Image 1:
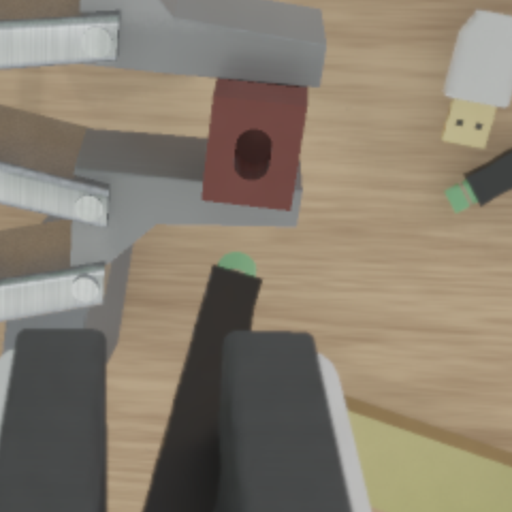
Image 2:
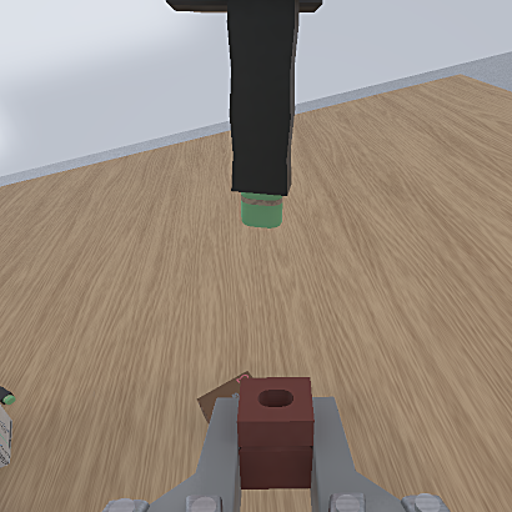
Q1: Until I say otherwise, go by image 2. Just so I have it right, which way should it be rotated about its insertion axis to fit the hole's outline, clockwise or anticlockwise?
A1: Anticlockwise
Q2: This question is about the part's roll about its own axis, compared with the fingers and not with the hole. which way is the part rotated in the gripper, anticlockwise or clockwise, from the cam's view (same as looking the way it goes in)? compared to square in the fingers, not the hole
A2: clockwise
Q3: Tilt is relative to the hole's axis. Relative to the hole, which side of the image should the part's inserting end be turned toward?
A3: Right
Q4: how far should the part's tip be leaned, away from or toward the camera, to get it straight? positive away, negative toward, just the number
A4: -3°
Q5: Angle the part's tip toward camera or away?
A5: toward
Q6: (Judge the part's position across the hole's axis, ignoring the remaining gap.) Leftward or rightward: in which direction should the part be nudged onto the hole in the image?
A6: Rightward
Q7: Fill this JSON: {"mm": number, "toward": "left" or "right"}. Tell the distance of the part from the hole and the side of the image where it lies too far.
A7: {"mm": 2.4, "toward": "left"}
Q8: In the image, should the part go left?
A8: No
